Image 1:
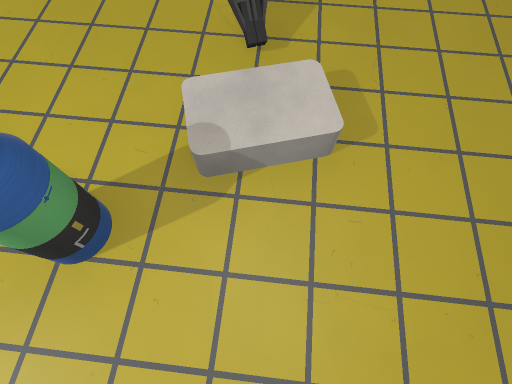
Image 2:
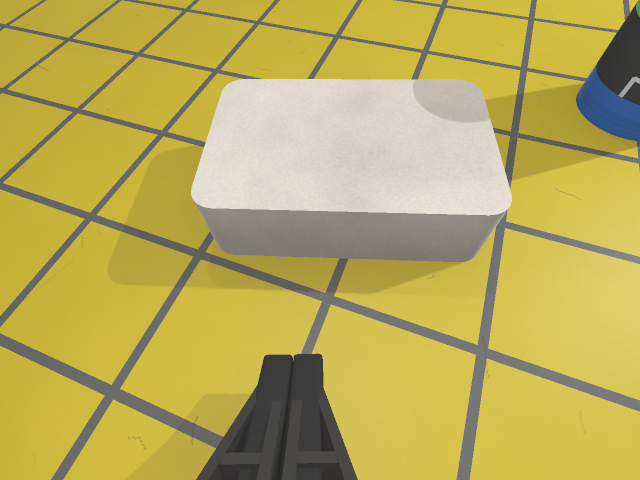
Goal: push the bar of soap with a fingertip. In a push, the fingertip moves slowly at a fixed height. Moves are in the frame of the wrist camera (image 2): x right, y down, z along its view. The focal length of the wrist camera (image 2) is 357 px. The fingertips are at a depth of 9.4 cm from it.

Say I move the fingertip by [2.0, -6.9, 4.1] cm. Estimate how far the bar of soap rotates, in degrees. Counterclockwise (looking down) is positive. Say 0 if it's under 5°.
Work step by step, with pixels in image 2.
The push goes from [294, 369] to [354, 149].
In image 2, it goes mostly up.
The center of mass is at [347, 166].
The push's line passes through the center of mass.
Pushing up, through the center of mass, slides it with almost no turn.
Answer: 0
